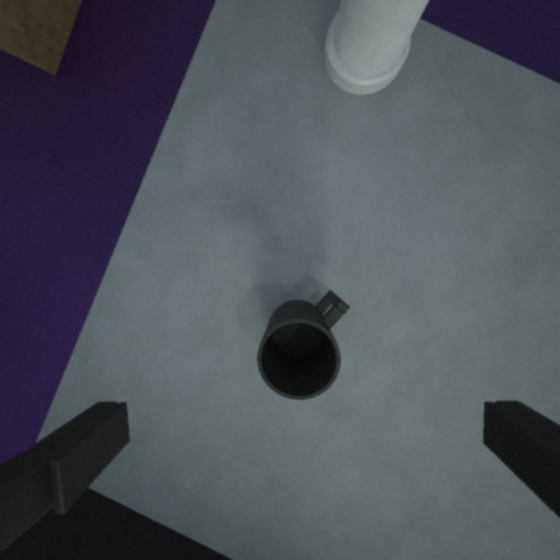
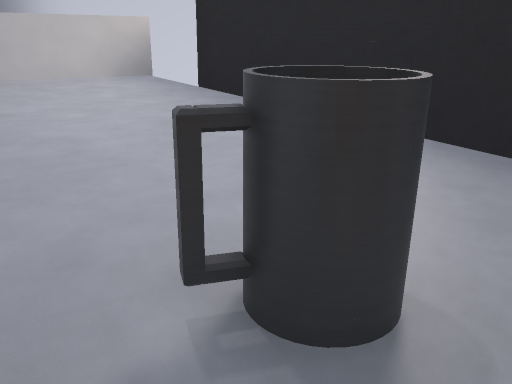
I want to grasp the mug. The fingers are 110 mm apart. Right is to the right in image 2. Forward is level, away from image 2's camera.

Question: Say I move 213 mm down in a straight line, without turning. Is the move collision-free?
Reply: Yes
